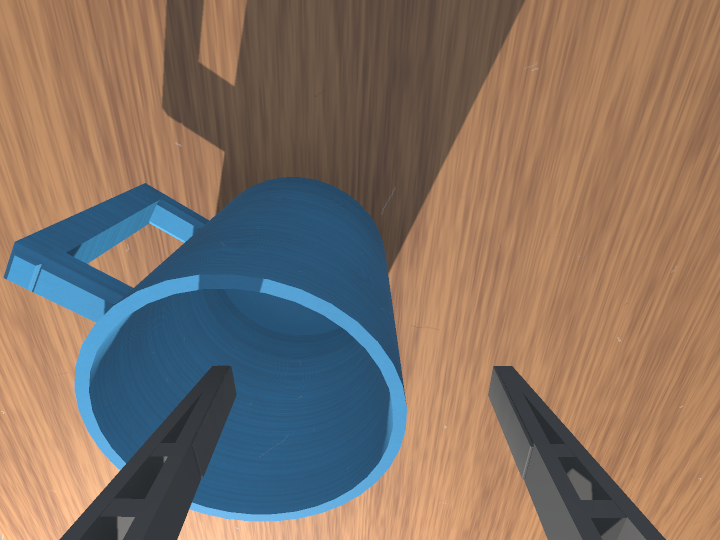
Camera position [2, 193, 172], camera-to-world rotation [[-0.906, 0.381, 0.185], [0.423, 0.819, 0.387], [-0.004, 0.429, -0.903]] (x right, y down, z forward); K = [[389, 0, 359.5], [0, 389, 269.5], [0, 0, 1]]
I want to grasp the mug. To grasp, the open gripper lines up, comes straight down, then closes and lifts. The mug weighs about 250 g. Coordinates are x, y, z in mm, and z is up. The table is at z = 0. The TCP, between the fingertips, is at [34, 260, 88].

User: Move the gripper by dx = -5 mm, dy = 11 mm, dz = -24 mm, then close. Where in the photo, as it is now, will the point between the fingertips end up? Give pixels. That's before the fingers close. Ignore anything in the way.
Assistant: [389, 349]

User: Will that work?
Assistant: Yes

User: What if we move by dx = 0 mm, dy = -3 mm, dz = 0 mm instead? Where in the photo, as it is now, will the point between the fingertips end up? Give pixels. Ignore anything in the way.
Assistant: [357, 372]

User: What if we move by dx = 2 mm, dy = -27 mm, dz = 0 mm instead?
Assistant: [308, 307]
